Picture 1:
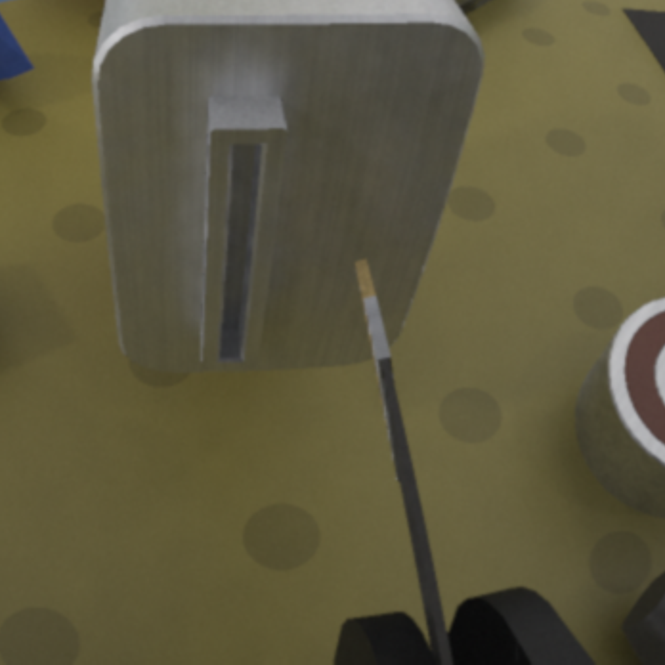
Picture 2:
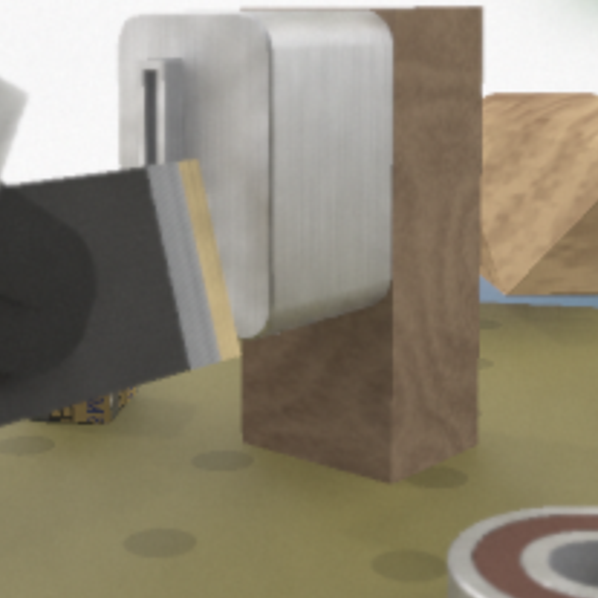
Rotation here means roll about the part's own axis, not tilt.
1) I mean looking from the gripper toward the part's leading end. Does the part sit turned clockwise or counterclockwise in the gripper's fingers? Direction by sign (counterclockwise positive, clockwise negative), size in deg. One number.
+16.3
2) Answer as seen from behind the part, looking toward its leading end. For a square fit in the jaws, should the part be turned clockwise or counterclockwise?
Clockwise
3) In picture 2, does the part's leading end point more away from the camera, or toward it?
Away
